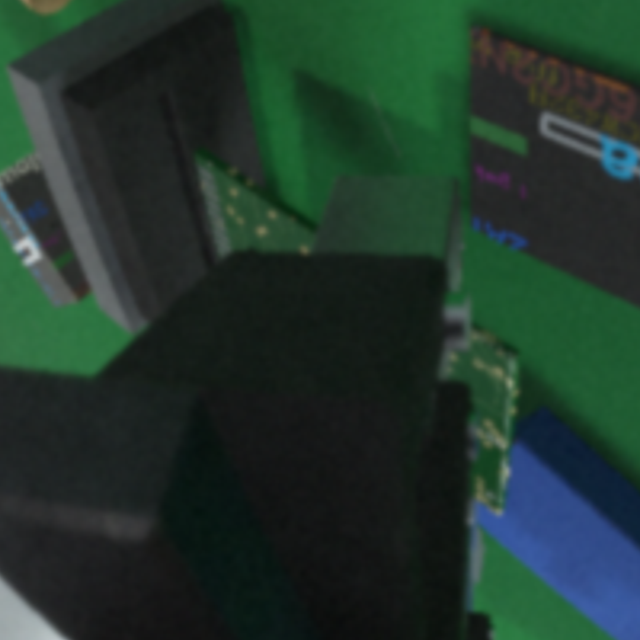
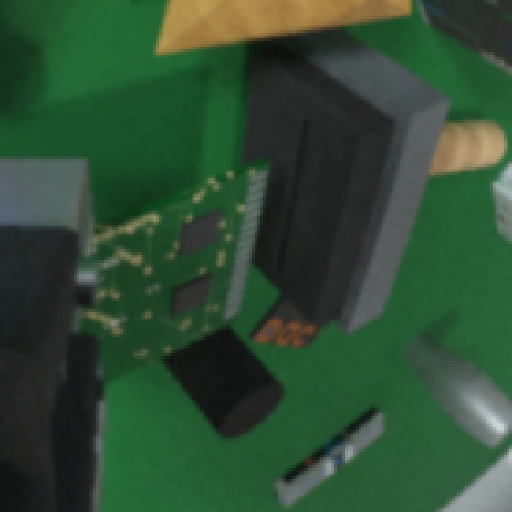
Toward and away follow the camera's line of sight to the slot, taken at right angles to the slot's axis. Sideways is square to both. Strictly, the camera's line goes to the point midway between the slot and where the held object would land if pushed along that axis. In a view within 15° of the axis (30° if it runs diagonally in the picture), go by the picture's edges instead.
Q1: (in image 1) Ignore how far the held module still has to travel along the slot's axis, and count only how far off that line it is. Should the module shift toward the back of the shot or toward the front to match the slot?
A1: Toward the back
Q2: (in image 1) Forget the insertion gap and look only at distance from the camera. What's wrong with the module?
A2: Too close to the camera.
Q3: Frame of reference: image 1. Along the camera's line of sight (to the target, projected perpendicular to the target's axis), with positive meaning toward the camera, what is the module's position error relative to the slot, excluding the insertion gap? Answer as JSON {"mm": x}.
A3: {"mm": 2.8}
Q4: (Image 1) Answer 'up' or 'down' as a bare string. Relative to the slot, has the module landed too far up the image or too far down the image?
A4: down
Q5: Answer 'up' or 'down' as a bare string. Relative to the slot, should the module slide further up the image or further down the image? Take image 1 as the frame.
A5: up
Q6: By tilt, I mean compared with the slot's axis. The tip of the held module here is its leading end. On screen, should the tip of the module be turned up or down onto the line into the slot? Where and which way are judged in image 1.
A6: down
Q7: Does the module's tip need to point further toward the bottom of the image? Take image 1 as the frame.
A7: Yes
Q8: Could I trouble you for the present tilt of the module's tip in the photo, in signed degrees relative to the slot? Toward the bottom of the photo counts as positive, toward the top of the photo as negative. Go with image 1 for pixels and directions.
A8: -4°
